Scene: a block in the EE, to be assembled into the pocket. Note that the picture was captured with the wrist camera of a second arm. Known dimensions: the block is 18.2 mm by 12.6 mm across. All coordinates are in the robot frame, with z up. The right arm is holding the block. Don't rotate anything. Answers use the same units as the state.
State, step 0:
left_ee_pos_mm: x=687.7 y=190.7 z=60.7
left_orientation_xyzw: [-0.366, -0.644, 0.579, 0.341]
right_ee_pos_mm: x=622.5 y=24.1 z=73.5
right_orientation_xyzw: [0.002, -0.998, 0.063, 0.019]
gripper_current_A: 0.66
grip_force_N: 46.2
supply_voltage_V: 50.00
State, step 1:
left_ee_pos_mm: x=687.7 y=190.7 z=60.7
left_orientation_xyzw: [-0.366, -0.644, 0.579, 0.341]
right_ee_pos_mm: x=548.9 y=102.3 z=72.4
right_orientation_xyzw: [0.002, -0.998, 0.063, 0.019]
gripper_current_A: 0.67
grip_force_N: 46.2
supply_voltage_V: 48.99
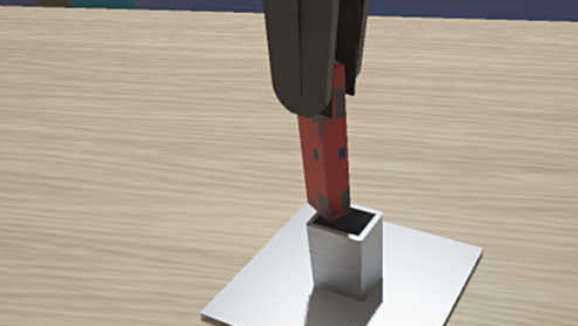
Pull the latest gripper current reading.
0.67 A
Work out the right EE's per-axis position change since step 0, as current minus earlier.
x=-73.6 y=78.2 z=-1.1
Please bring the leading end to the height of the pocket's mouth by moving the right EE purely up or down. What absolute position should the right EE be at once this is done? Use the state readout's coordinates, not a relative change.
x=548.9 y=102.3 z=71.2
